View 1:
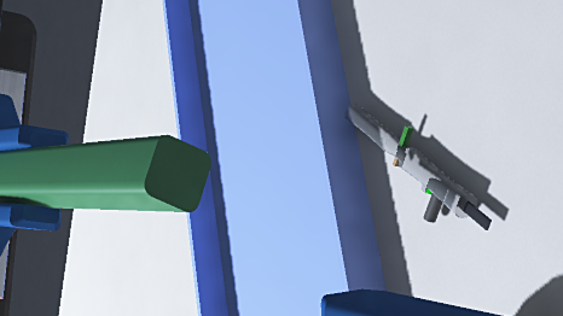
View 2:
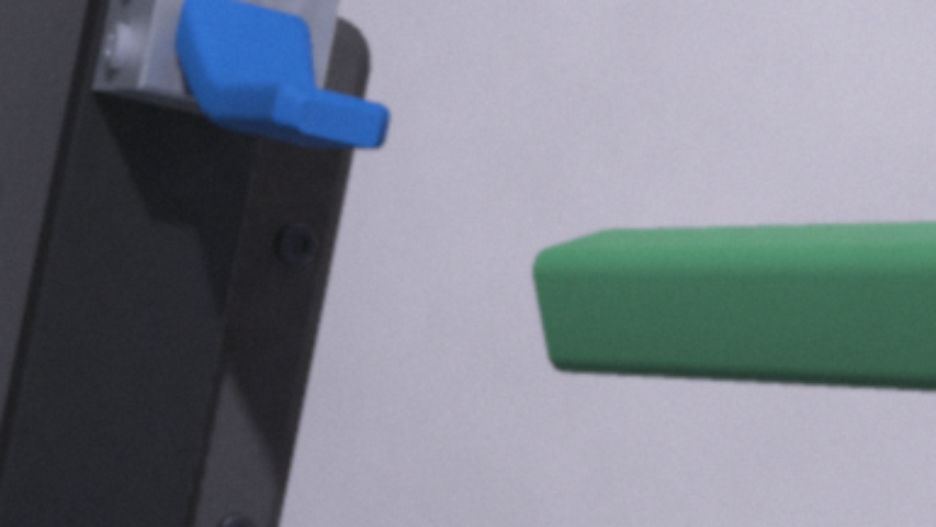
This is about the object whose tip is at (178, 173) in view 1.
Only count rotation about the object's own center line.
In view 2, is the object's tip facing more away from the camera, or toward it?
Away
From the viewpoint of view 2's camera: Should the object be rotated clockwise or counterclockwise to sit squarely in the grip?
Clockwise
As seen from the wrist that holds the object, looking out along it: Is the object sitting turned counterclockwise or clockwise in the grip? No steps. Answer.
Counterclockwise
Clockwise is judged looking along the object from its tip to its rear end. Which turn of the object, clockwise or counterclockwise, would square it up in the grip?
Counterclockwise
